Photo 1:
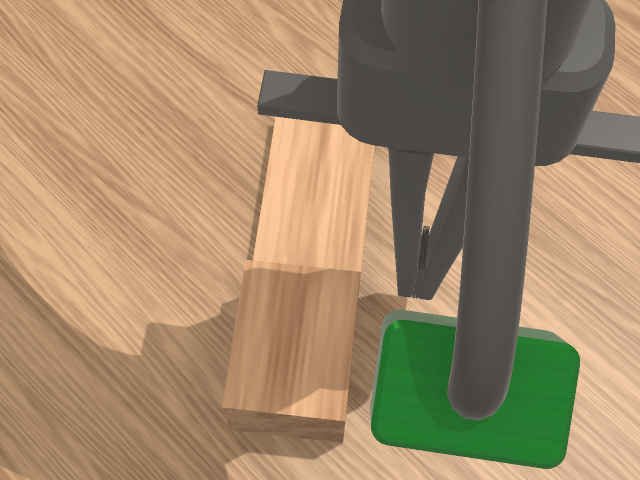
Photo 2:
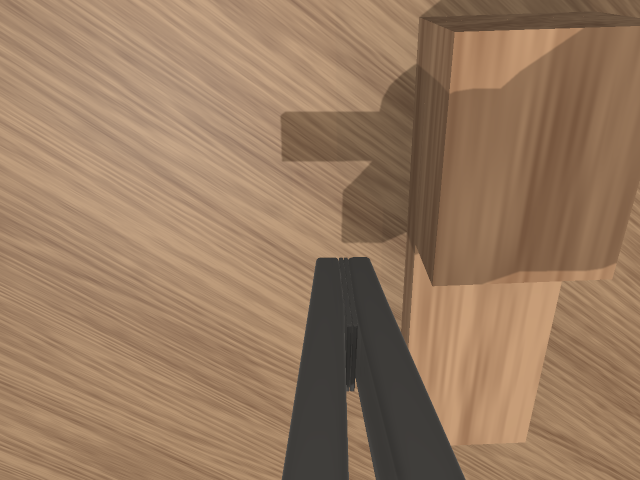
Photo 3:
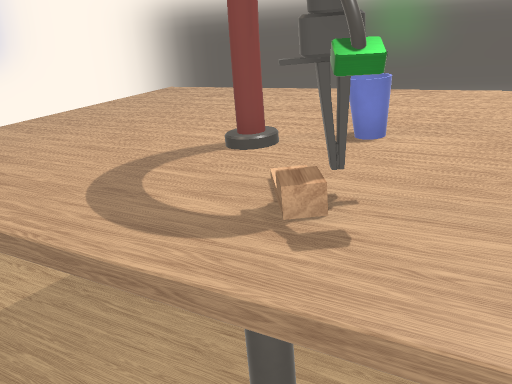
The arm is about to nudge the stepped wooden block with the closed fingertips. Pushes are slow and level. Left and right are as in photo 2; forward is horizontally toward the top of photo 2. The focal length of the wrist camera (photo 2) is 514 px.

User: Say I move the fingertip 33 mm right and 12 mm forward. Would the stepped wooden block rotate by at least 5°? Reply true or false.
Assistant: true

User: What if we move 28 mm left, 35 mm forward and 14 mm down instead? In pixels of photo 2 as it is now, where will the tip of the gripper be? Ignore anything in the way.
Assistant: (234, 148)
